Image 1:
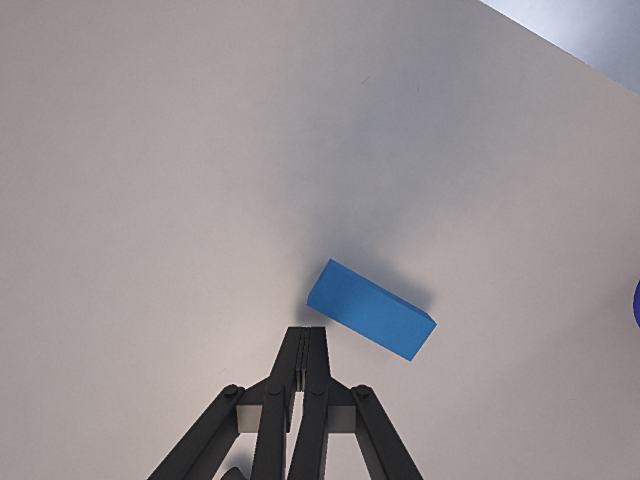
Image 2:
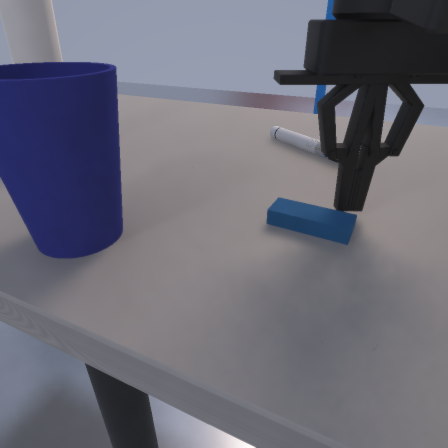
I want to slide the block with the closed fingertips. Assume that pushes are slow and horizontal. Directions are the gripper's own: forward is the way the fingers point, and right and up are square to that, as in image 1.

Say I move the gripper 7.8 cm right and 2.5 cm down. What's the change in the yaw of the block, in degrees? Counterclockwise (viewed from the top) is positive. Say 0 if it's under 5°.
0

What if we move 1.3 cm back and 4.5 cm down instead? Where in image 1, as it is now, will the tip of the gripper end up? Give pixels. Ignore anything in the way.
(306, 431)

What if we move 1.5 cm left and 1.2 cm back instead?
(274, 349)
